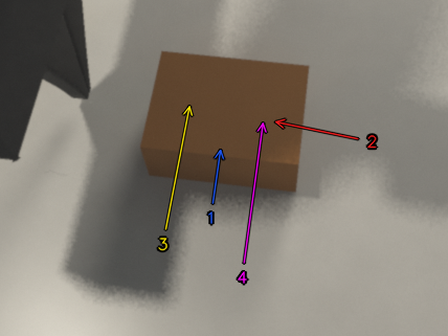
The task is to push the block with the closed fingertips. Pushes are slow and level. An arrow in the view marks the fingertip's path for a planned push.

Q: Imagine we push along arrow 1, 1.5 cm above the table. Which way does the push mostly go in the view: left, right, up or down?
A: up

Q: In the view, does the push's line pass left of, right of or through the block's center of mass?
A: Through it

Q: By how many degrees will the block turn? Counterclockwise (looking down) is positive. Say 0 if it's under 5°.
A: 0
